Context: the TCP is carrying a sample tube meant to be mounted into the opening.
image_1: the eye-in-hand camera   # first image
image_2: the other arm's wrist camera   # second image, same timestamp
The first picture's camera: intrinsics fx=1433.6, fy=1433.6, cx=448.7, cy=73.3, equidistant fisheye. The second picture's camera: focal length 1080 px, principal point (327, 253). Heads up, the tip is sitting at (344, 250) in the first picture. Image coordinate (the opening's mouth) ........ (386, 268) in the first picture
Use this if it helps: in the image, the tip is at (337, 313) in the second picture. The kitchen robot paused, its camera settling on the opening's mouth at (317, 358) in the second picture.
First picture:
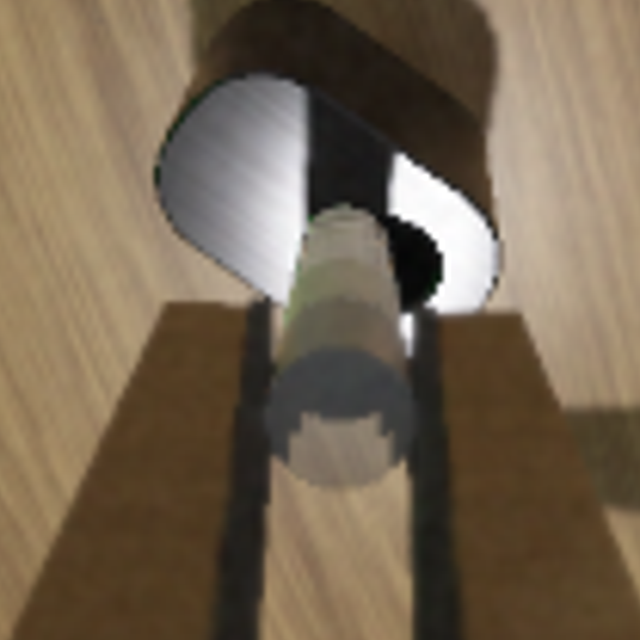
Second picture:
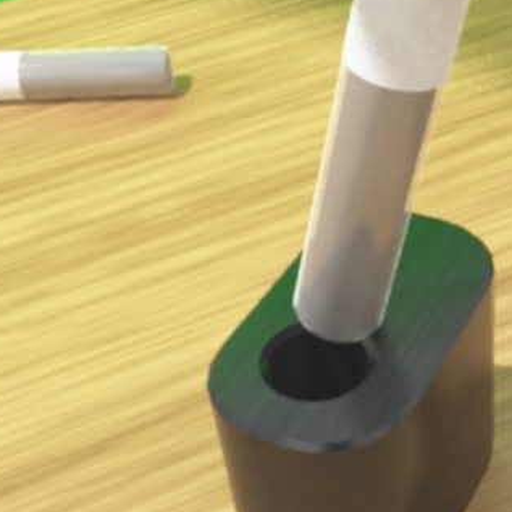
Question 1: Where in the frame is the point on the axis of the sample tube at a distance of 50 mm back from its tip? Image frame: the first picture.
(341, 361)
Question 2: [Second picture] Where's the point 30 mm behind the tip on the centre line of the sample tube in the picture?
(390, 89)
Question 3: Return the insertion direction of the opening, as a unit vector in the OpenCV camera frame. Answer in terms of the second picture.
[0.09, 0.78, 0.62]
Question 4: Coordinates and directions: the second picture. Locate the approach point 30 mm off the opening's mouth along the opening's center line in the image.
(287, 133)
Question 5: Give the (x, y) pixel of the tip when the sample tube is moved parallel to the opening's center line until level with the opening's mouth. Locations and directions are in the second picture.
(338, 326)
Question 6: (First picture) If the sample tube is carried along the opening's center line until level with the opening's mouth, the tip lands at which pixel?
(345, 243)
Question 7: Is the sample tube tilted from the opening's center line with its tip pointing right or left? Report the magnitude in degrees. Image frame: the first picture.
left, 1°
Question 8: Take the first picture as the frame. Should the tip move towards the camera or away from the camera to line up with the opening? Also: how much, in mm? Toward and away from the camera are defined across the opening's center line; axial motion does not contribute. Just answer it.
away, 3 mm
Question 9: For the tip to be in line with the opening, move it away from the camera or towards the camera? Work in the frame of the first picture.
away
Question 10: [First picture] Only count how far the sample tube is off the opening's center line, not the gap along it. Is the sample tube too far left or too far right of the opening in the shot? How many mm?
Left, 5 mm
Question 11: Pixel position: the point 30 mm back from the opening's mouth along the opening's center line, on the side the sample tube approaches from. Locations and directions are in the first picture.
(382, 401)
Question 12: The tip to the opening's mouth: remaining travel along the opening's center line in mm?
2 mm
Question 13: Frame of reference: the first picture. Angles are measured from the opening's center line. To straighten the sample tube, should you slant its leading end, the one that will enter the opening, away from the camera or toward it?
toward
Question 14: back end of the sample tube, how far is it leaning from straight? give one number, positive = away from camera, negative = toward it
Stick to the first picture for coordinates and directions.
-15°
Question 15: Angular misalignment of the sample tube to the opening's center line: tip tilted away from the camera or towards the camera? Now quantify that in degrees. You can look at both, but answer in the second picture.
away, 1°
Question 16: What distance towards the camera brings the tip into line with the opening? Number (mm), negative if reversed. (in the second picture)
5
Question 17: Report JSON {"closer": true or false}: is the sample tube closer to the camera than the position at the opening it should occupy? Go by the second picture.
{"closer": false}
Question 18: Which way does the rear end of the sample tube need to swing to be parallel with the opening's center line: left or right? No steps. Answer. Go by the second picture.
left
